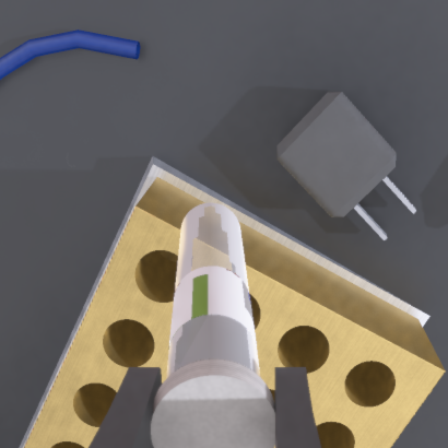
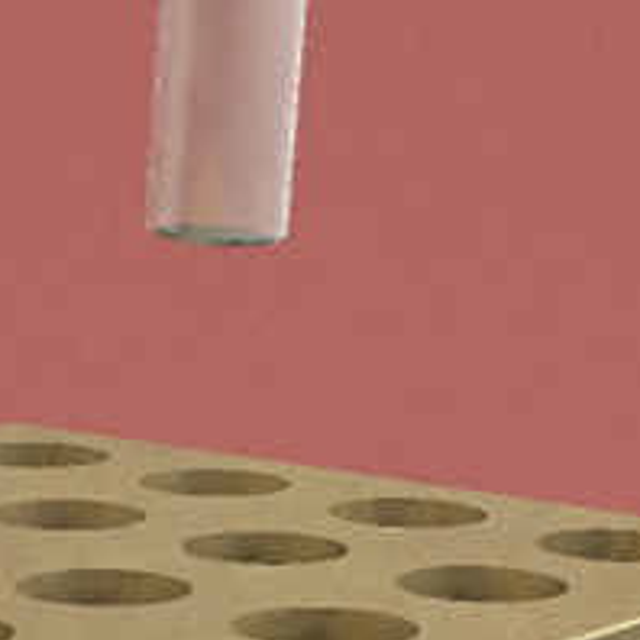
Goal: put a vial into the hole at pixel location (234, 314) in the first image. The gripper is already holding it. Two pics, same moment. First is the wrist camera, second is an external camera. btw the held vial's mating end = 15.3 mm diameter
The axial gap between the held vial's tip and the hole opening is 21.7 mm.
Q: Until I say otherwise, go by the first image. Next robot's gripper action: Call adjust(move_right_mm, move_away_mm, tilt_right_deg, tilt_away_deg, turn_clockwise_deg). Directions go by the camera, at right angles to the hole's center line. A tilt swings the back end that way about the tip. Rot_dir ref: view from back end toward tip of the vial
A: adjust(10.4, 28.2, -5, -2, 0)
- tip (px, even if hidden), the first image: [210, 231]
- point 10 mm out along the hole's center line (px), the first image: [232, 325]
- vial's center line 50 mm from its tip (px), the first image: [212, 304]
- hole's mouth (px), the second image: [214, 482]
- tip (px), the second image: [215, 235]
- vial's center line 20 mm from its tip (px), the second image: [229, 47]
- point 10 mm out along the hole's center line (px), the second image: [215, 384]
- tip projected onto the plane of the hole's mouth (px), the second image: [211, 434]
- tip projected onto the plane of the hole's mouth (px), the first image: [215, 213]
